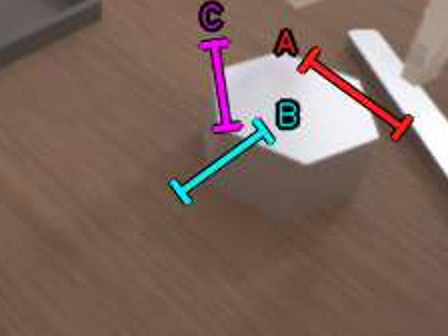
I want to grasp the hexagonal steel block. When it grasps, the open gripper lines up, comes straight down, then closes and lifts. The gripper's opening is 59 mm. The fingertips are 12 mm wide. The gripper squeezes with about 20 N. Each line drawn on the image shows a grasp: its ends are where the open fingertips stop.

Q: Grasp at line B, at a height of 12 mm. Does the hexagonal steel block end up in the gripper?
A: No.
